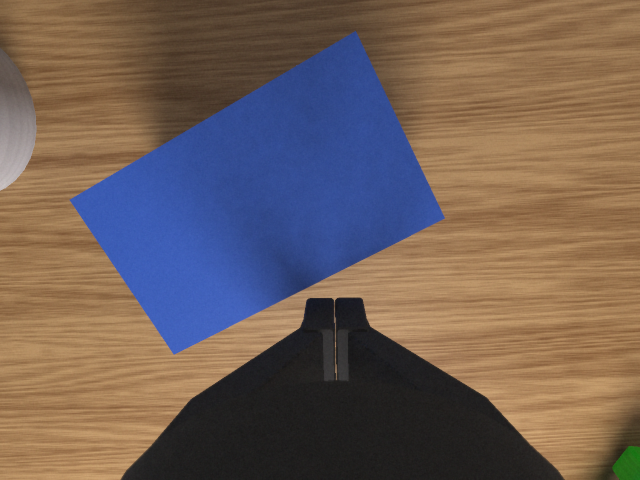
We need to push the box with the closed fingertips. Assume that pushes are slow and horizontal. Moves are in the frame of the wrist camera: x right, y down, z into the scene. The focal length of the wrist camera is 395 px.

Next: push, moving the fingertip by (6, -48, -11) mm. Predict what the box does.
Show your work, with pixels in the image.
The push goes from (335, 323) to (356, 173).
In the image, it goes mostly up.
The center of mass is at (272, 195). Projected to the push's height, it's at (265, 201).
The push's line passes right of the center of mass.
Pushing up, right of the center of mass, turns it counterclockwise.
Answer: It slides, and turns counterclockwise by about 35° (seen from above).
